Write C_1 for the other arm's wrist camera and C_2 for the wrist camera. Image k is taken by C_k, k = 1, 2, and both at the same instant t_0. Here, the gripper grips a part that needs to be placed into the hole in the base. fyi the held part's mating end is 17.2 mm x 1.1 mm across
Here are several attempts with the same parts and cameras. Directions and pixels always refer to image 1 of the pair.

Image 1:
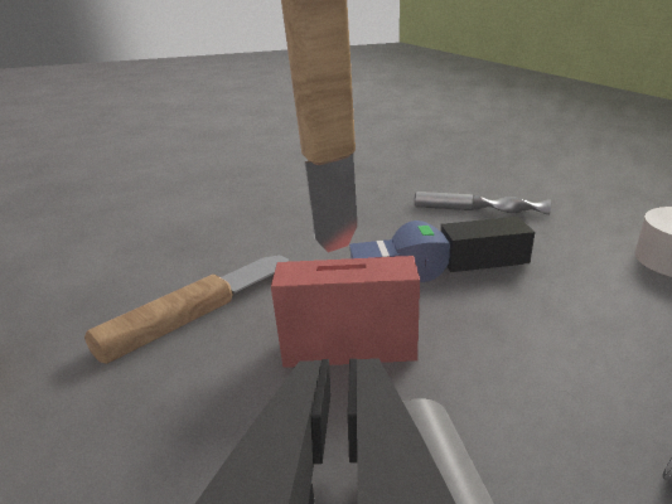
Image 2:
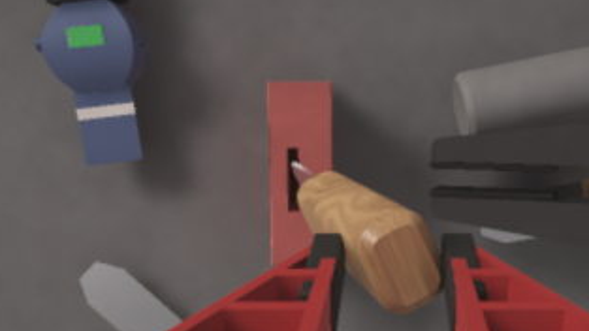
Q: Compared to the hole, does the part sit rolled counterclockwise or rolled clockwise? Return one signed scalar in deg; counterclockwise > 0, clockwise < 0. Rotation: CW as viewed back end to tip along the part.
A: 25

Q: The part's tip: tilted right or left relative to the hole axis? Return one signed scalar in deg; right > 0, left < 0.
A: 1

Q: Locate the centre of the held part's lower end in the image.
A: [338, 248]

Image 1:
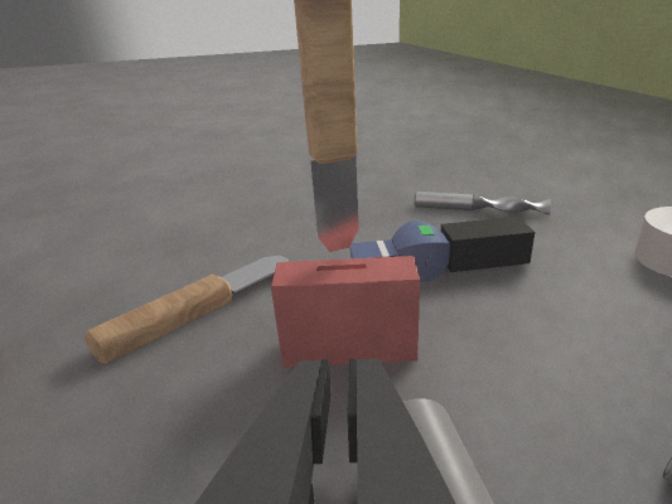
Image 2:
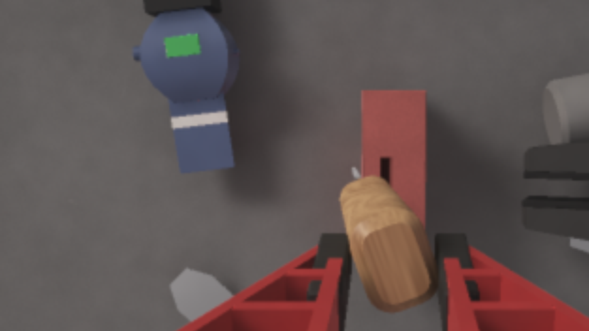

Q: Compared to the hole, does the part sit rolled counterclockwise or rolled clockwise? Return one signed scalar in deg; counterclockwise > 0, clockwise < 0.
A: 19

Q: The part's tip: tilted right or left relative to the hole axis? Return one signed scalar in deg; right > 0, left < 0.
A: 0

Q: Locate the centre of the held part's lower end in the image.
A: [339, 249]

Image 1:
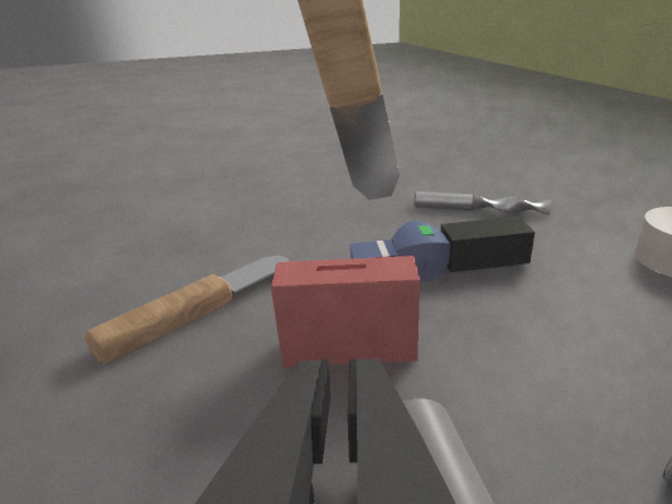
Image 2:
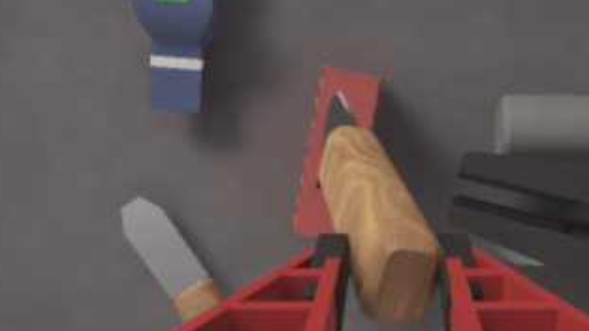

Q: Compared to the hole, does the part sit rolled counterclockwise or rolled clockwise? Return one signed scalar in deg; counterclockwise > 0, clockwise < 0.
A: -3

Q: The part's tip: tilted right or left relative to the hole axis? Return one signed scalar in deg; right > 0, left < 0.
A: 11

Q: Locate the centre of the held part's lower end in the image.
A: [380, 197]

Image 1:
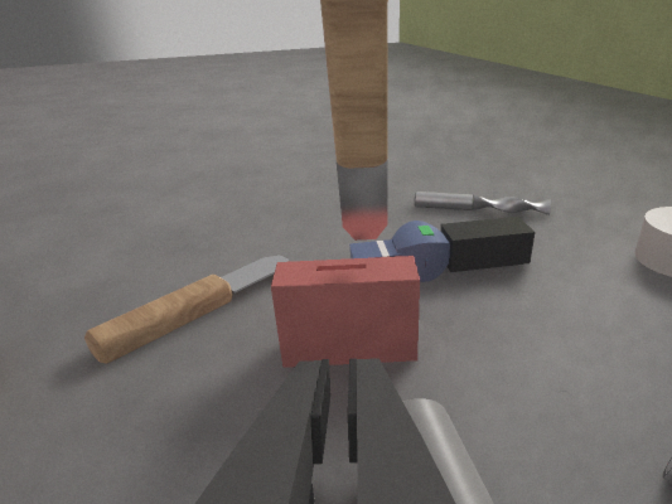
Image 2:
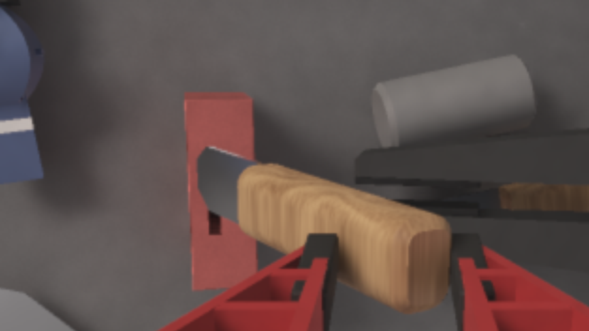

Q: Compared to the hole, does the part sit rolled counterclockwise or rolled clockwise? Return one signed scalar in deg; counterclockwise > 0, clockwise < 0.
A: 0

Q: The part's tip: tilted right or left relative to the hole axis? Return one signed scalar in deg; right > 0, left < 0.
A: 1

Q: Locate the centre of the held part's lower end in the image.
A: [365, 239]

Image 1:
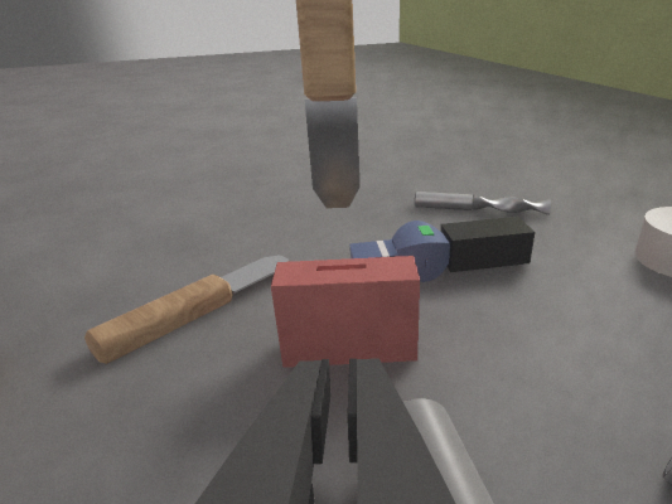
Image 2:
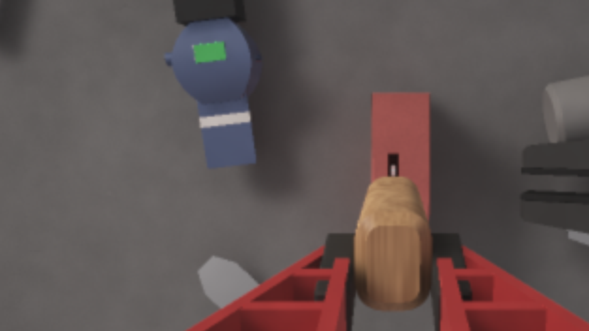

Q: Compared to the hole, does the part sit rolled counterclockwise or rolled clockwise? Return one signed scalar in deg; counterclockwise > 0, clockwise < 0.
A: 0

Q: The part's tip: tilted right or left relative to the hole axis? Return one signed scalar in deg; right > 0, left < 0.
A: 0

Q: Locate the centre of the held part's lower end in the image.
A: [337, 207]

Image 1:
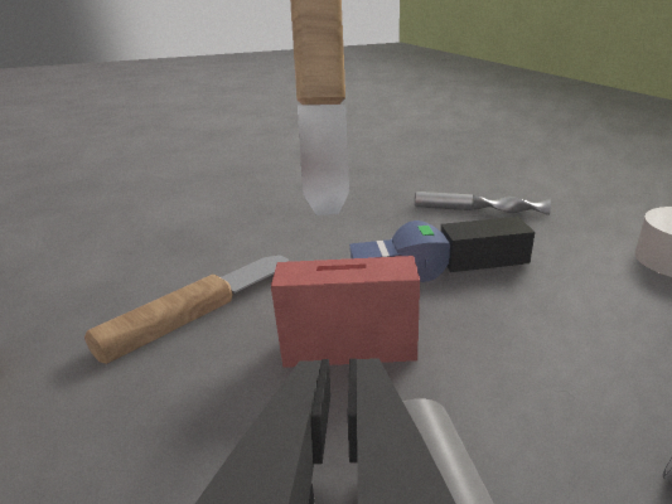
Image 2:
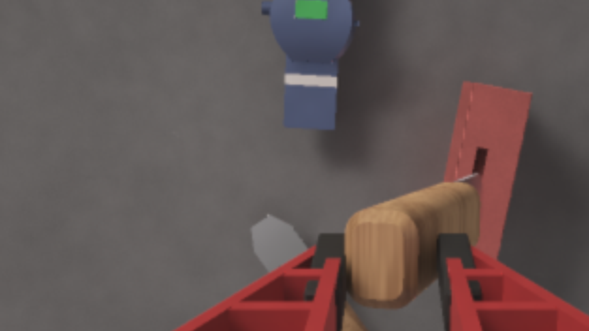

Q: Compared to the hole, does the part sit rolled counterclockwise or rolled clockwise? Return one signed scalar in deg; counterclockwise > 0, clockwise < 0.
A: 10

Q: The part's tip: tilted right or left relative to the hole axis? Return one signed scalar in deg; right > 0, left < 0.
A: -1

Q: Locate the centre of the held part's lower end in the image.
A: [327, 214]
